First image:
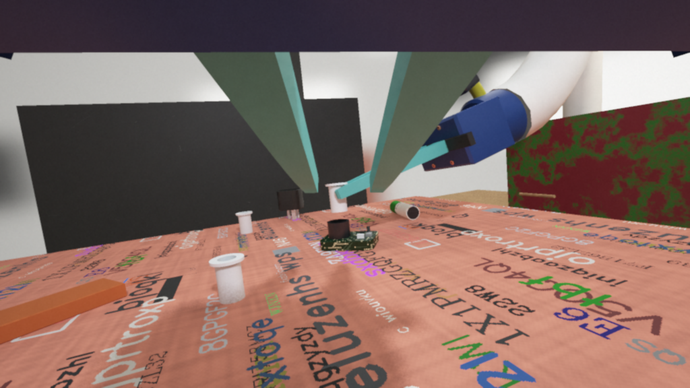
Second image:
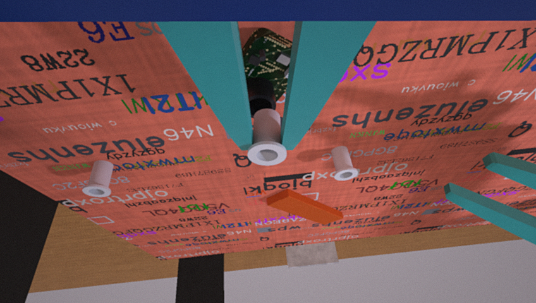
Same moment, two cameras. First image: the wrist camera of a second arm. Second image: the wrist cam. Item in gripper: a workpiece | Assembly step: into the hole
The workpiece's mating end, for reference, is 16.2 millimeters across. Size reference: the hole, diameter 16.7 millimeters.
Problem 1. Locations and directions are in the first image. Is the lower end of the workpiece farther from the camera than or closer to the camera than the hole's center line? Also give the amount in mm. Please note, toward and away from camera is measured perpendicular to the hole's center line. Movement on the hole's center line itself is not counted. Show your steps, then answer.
The first image: tip at (339, 211), hole at (338, 221)
The second image: tip at (266, 117), hole at (258, 107)
Let g be the gap along the axis, d the offset away from the first image's camera, and s the offset to the right in the first image
s ≈ 2.3 mm
In the first image it looks 9.1 mm out along the axis: 0.98 g + 0.19 d = 9.1
In the second image it looks 4.3 mm across the axis (right is positive): -0.96 d + 0.29 s = 4.3
Solving: g = 10.0 mm, d = -3.8 mm
=> 3.8 mm closer

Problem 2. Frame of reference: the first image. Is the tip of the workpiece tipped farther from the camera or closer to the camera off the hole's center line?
closer
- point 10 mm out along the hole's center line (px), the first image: (337, 211)
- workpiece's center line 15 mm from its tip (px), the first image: (337, 196)
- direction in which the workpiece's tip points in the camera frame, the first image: [0.11, 0.99, 0.02]
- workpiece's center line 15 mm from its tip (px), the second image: (267, 137)
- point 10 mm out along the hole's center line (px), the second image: (260, 119)
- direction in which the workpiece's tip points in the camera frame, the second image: [-0.01, -0.83, 0.56]
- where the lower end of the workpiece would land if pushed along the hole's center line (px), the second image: (265, 105)
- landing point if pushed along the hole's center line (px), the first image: (340, 221)
